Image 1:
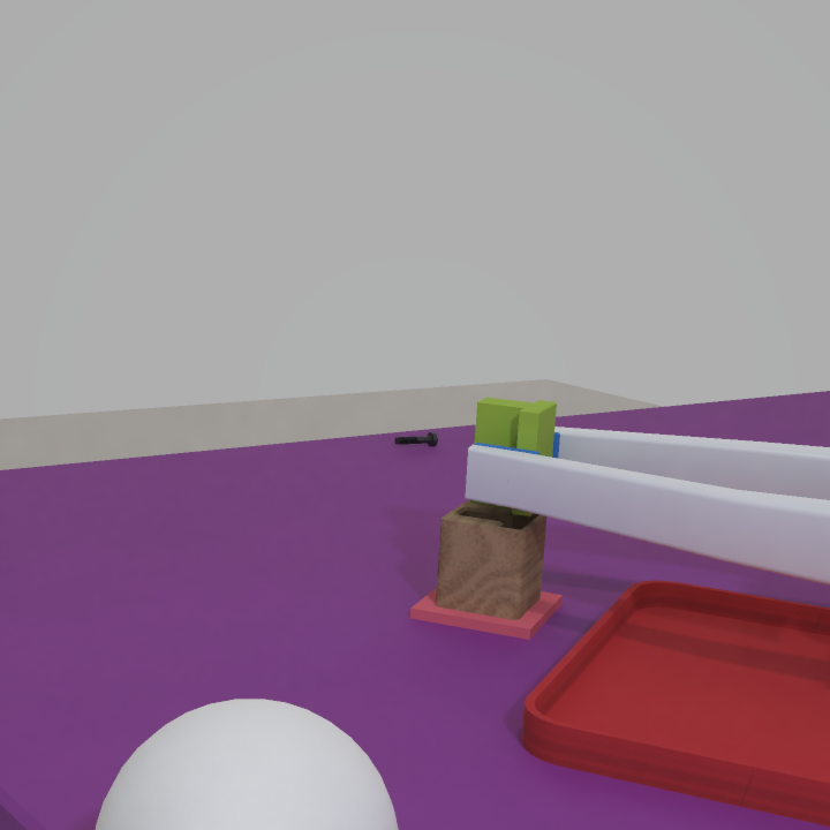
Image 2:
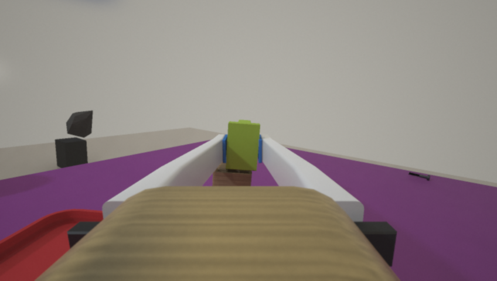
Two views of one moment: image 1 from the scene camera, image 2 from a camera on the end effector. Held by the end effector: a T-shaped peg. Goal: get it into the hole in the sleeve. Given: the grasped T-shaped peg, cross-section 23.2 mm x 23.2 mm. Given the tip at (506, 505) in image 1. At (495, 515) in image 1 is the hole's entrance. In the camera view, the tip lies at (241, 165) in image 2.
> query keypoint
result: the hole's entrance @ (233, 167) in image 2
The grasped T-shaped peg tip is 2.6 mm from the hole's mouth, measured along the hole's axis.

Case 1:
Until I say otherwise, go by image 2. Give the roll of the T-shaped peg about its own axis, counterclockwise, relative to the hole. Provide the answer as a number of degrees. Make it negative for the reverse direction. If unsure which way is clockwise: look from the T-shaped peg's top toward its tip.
0
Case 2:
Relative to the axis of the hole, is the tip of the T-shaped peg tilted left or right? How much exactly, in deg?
0 degrees
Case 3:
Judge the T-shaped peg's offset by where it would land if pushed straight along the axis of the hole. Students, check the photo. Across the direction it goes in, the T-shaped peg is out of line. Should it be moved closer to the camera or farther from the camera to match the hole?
Farther
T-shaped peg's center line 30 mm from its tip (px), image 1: (513, 418)
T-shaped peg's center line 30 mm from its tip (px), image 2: (244, 128)
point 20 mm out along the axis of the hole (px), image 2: (235, 143)
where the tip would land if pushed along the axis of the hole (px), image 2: (241, 168)
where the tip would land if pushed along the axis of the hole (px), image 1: (506, 512)
